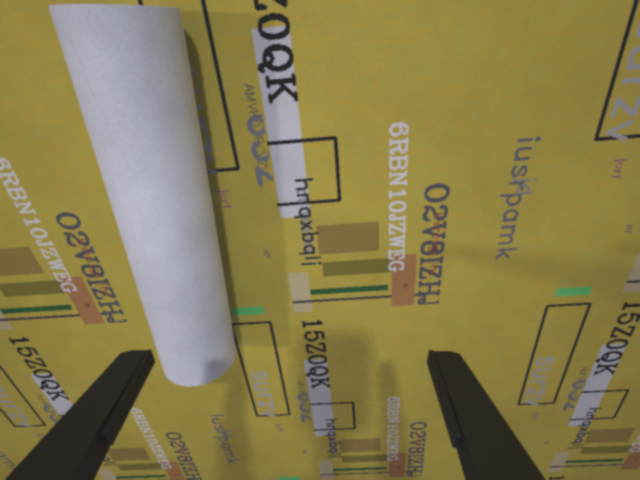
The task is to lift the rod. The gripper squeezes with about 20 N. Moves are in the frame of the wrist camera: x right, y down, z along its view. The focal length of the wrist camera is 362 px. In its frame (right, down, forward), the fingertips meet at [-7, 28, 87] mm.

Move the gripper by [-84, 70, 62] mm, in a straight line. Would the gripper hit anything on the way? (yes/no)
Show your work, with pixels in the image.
Path of the gripper's tip: [289, 355] to [99, 477]
Height above the table: 80 mm to 62 mm
Nothing is in the way.
Answer: no

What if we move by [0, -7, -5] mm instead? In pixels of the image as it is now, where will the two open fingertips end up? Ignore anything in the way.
[142, 333] and [434, 333]
